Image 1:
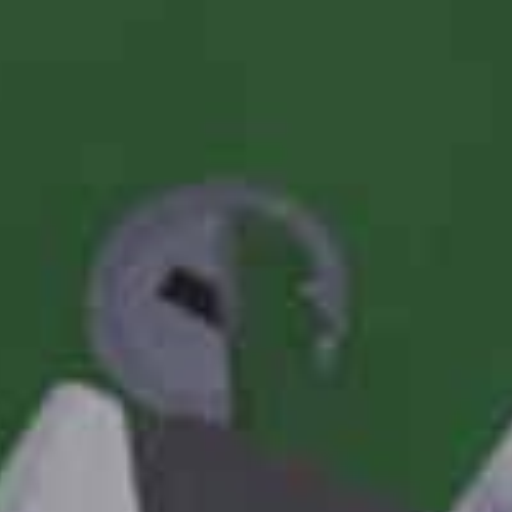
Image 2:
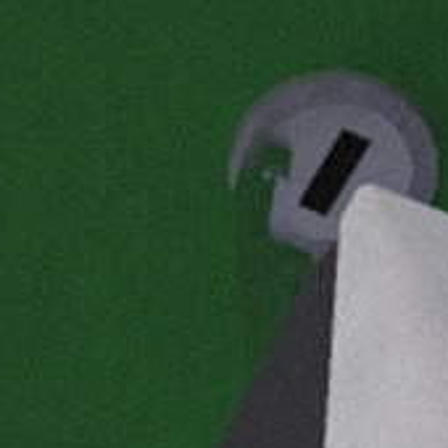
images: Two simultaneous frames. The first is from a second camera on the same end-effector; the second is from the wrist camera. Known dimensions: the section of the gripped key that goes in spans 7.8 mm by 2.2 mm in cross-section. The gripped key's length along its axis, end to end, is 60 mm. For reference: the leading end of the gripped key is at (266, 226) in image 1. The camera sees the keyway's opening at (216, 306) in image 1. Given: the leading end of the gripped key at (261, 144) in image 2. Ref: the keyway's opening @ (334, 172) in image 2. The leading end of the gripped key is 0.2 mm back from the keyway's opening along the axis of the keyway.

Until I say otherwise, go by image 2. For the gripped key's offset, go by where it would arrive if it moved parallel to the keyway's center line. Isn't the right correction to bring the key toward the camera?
No
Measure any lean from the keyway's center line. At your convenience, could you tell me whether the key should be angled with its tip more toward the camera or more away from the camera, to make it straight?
Toward
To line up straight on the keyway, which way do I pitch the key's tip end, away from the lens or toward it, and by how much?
Toward the lens, 3°
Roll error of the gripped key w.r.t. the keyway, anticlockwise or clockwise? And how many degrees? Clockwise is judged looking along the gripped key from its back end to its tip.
Anticlockwise, 2 deg
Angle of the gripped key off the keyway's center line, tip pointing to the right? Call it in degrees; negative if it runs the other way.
-2
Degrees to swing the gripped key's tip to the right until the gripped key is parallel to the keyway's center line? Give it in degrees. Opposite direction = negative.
2
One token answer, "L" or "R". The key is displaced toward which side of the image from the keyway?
L
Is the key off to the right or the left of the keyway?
It's off to the left.
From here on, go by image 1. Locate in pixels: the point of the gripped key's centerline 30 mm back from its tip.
(302, 462)
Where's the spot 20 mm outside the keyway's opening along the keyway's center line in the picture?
(216, 450)
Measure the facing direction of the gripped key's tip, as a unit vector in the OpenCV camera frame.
[-0.13, -0.32, 0.94]
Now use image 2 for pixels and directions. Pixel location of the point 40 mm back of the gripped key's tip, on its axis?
(294, 420)
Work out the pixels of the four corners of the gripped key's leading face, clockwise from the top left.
(255, 129), (278, 138), (266, 160), (244, 151)
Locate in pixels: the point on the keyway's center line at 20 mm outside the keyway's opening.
(347, 305)
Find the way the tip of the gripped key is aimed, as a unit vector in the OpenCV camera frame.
[-0.13, -0.32, 0.94]
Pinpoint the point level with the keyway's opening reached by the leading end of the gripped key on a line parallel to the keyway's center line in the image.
(261, 143)
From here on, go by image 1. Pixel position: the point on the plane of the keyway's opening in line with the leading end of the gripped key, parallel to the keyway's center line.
(266, 225)
